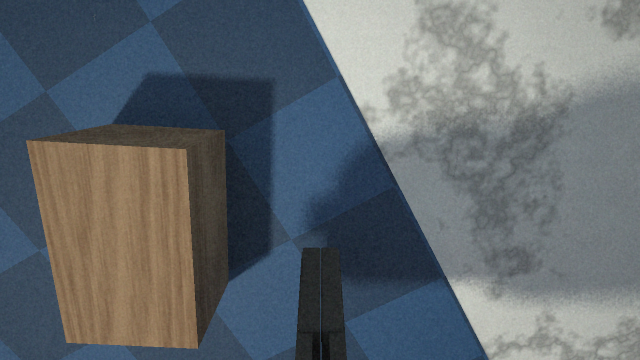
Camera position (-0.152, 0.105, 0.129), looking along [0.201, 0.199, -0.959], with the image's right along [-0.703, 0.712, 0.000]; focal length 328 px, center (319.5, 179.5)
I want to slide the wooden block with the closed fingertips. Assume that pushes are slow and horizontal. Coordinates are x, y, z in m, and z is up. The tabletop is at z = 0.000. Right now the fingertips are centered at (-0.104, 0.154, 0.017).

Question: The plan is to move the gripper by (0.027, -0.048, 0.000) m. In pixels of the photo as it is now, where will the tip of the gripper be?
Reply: (177, 232)

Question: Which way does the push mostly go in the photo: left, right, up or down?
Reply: left

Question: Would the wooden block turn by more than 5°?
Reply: No
